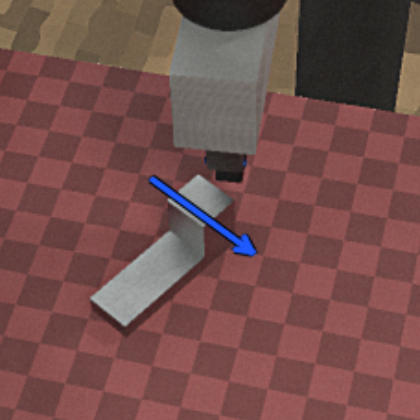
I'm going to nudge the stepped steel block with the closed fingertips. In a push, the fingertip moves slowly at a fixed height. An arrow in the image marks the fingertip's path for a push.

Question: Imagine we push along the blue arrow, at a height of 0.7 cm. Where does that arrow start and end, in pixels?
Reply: From (152, 179) to (252, 251)

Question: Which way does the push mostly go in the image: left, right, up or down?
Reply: right

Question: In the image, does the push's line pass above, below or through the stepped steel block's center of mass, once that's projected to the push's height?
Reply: Above it

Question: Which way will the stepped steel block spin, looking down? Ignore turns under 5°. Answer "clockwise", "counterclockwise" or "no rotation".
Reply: clockwise
